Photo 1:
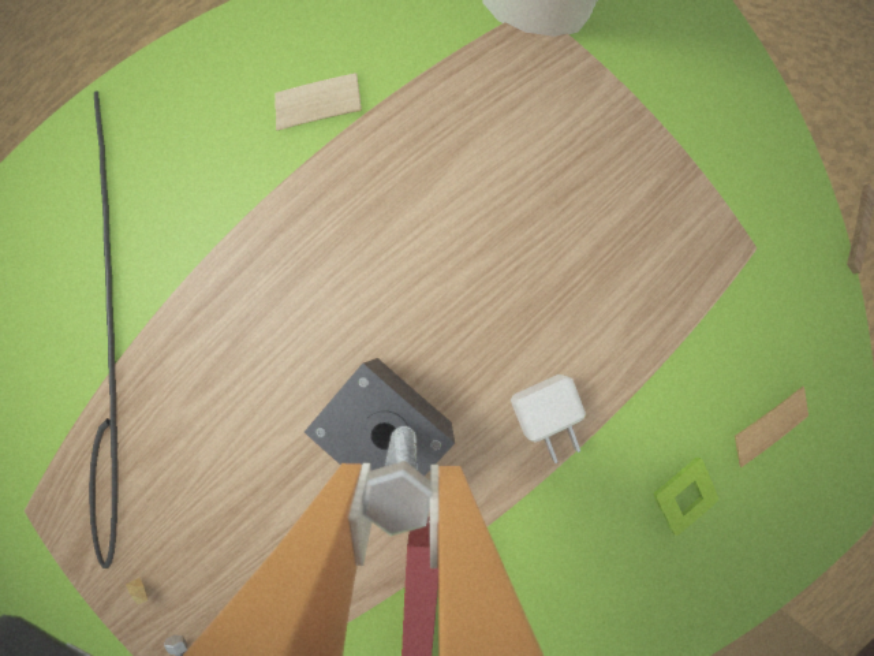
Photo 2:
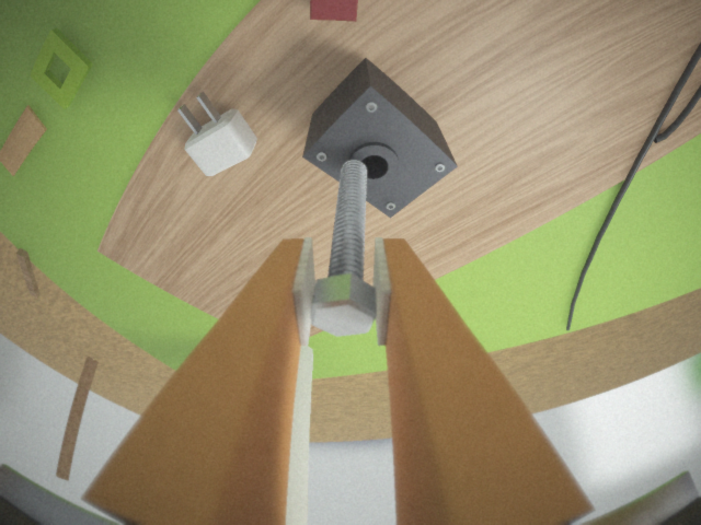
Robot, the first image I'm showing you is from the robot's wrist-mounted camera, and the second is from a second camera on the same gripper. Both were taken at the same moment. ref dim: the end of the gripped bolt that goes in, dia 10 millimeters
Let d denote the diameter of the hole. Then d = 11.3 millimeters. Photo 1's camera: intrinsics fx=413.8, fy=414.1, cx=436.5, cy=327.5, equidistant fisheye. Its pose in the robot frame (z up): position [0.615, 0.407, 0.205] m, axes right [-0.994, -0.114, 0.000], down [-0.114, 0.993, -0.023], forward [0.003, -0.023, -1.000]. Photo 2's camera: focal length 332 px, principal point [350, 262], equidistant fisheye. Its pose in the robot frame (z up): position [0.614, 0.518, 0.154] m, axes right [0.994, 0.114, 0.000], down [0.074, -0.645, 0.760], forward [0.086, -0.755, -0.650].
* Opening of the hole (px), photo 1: [384, 436]
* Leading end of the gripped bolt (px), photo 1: [404, 438]
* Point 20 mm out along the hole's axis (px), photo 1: [377, 449]
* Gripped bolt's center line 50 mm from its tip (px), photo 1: [399, 482]
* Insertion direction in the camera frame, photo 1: [0.00, 0.02, 1.00]
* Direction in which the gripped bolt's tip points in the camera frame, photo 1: [-0.05, 0.02, 1.00]
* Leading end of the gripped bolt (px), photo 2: [354, 169]
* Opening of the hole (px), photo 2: [374, 167]
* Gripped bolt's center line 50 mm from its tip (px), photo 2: [346, 271]
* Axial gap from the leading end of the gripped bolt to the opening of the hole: 2.0 mm
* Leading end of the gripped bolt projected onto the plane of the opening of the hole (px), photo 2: [354, 166]
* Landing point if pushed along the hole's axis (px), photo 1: [404, 437]

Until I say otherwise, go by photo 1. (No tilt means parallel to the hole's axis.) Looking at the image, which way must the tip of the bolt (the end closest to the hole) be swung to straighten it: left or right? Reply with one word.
right

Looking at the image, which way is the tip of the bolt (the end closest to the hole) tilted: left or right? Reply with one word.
left

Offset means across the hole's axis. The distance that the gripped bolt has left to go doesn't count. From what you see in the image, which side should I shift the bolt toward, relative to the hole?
The left

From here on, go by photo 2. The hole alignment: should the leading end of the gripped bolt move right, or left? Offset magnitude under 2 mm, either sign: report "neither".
Right

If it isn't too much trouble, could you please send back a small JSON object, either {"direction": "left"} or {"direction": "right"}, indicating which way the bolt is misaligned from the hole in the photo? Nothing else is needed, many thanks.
{"direction": "left"}
